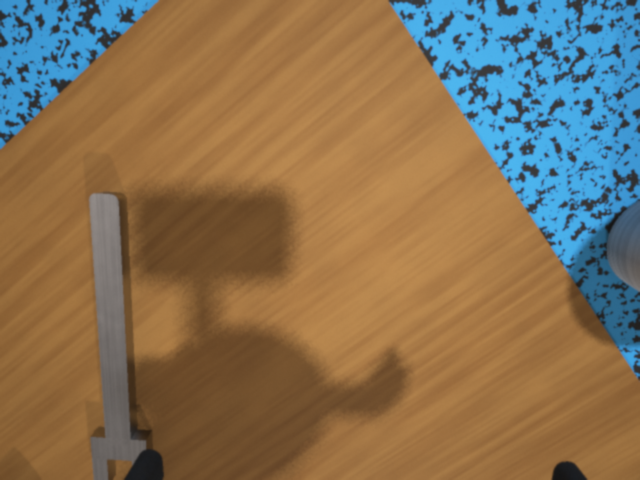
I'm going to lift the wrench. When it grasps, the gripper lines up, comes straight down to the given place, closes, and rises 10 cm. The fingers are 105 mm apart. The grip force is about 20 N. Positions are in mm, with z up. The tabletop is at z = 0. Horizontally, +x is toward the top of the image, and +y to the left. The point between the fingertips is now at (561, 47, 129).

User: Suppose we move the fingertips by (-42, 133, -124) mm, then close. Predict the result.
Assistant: It's held firmly, and lifts cleanly.

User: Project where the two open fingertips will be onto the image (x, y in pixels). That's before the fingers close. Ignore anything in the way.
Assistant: (38, 360) and (208, 364)

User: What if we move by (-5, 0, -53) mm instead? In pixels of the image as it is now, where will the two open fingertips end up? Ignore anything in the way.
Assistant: (218, 372) and (475, 379)

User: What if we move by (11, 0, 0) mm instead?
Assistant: (160, 431) and (556, 442)

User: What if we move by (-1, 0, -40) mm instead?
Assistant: (207, 383) and (489, 390)

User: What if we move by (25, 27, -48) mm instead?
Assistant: (139, 309) and (416, 316)
